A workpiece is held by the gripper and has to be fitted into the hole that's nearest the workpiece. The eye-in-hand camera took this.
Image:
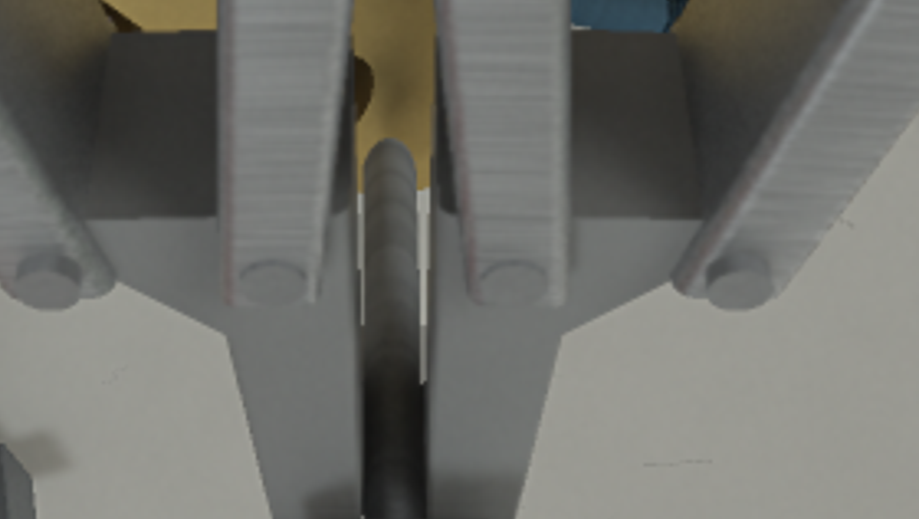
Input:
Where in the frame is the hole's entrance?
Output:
(333, 100)

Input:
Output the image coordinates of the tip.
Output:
(389, 178)

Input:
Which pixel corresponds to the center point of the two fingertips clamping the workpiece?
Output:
(393, 479)

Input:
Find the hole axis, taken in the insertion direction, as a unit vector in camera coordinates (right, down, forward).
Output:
[-0.01, -0.90, 0.43]

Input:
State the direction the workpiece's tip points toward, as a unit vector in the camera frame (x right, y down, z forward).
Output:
[-0.01, -0.90, 0.43]

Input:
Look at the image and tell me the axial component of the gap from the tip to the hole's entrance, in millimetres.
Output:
7.0 mm

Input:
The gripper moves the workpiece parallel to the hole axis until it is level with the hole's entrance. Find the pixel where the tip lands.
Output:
(388, 130)

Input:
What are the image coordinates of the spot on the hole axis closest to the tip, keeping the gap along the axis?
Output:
(332, 148)

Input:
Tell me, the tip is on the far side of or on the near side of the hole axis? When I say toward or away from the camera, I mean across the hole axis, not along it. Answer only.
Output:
Far side

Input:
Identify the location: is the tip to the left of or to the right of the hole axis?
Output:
Right

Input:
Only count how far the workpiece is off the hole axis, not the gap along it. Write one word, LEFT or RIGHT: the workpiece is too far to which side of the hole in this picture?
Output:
RIGHT

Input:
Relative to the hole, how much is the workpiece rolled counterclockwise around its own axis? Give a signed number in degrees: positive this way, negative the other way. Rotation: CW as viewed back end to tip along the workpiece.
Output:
20

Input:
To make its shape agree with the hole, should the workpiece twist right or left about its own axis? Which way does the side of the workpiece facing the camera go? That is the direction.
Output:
Right
